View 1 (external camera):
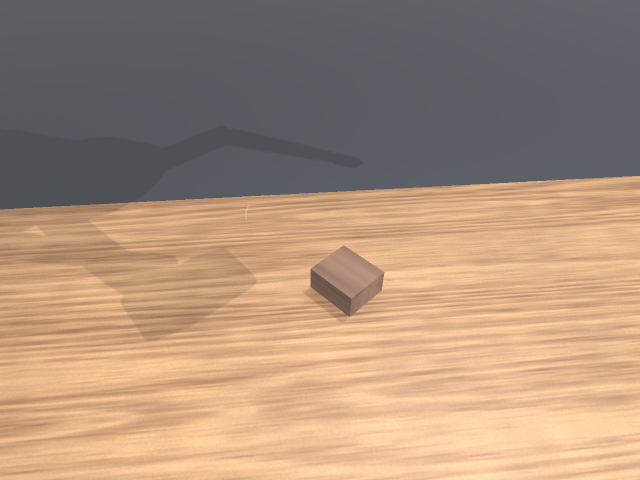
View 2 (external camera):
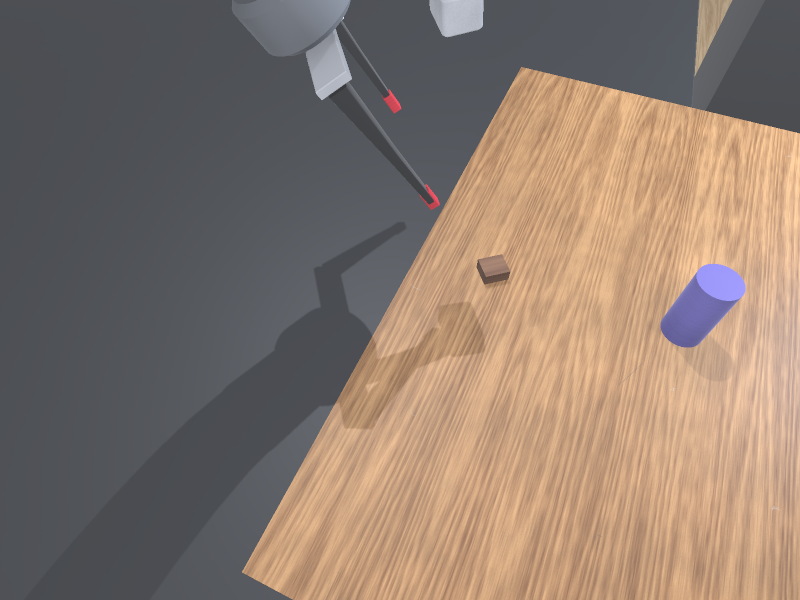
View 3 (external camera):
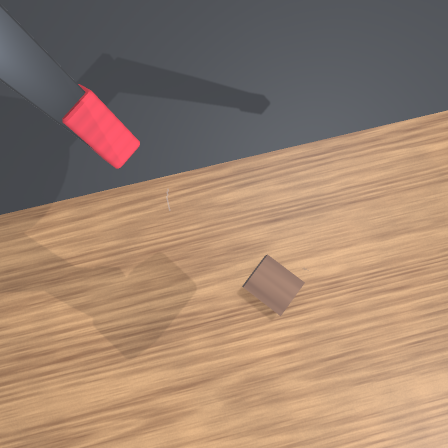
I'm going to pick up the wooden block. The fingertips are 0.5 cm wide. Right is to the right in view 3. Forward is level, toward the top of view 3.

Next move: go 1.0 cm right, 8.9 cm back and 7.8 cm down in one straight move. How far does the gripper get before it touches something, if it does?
All the way
